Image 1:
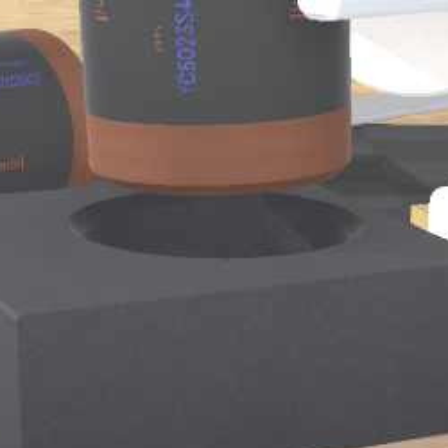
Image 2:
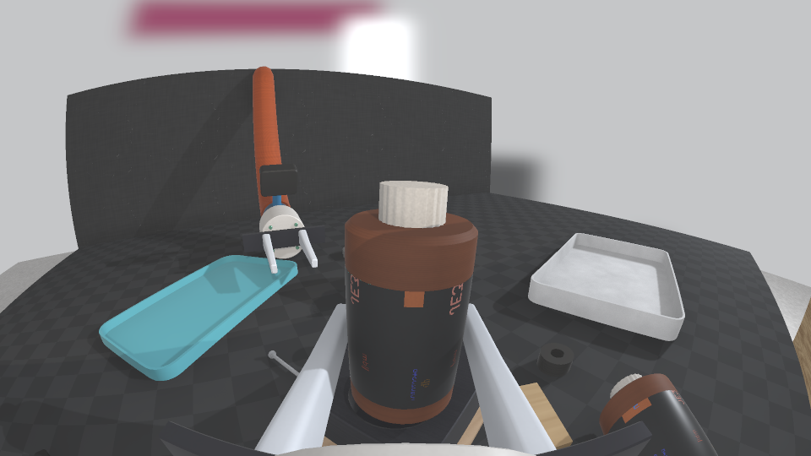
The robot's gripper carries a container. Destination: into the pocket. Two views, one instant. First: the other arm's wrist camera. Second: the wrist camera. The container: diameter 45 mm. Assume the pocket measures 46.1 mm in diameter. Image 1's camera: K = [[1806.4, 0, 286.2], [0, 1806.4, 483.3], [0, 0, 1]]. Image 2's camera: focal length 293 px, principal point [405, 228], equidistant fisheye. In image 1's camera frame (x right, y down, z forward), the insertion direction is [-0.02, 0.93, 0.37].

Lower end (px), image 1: [221, 172]
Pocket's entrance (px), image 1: [216, 221]
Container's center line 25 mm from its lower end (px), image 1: [215, 22]
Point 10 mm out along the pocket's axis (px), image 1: [216, 162]
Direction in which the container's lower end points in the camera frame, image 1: [0.02, 0.94, 0.35]
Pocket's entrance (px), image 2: [395, 389]
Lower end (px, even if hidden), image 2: [401, 388]
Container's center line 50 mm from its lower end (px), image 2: [407, 292]
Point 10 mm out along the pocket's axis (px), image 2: [395, 374]
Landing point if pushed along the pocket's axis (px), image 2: [401, 398]
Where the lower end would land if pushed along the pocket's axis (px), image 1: [220, 212]

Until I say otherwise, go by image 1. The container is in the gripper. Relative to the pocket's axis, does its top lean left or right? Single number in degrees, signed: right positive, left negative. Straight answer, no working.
-2

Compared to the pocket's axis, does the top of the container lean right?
No

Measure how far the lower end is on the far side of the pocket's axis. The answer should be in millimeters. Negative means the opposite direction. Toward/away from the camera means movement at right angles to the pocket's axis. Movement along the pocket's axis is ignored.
+7

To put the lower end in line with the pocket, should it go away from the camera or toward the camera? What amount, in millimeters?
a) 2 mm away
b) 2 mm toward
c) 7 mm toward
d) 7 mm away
c

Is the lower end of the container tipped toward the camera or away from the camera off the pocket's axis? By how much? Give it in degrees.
Toward, 1°
